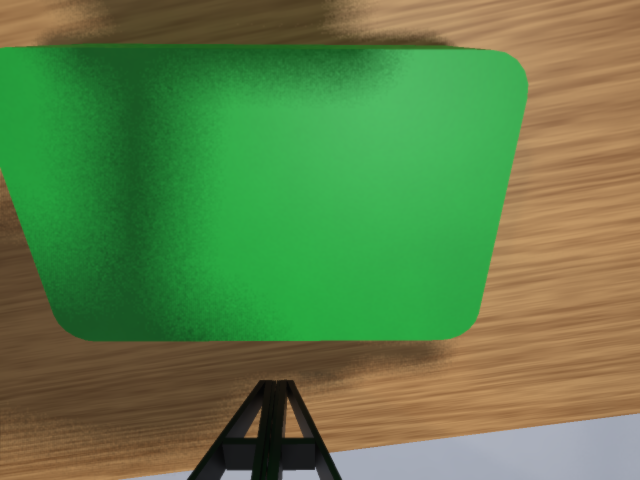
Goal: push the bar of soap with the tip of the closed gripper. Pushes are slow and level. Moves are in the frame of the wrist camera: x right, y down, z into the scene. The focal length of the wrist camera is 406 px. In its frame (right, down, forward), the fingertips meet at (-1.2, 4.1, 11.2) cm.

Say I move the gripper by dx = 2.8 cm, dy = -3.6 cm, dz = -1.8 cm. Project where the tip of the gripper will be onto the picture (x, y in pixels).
(390, 259)

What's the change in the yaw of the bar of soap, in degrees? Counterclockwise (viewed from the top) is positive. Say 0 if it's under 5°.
20
